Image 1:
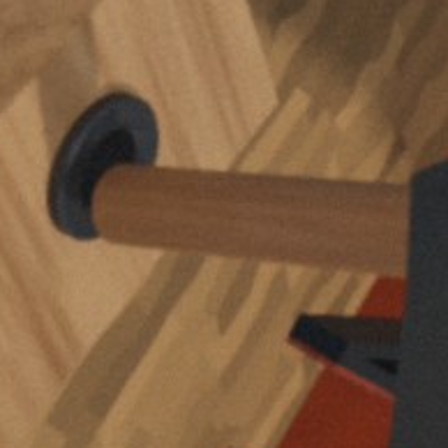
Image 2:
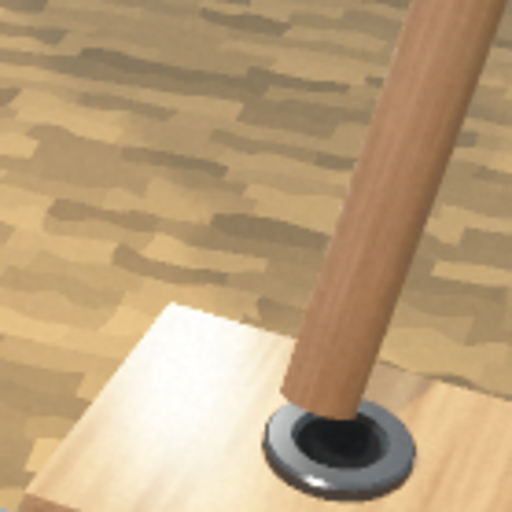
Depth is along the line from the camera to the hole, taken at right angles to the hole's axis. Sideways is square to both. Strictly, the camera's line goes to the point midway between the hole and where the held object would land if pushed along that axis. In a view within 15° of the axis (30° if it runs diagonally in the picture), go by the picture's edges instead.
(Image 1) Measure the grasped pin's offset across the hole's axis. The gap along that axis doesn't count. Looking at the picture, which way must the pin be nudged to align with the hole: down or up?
Up

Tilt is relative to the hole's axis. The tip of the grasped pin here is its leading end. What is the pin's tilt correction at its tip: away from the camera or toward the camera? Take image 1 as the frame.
The tip needs 16.6° toward the camera.

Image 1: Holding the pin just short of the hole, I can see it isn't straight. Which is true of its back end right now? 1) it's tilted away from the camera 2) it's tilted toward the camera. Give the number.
2

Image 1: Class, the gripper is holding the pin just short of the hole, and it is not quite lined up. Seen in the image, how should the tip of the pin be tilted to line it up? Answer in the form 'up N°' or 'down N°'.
up 12.9°

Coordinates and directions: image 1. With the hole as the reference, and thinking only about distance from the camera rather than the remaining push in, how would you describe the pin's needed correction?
Further from the camera

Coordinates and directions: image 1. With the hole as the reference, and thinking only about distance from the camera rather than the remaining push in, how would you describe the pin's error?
Closer to the camera than the target

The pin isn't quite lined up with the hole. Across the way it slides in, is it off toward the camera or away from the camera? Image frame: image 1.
toward
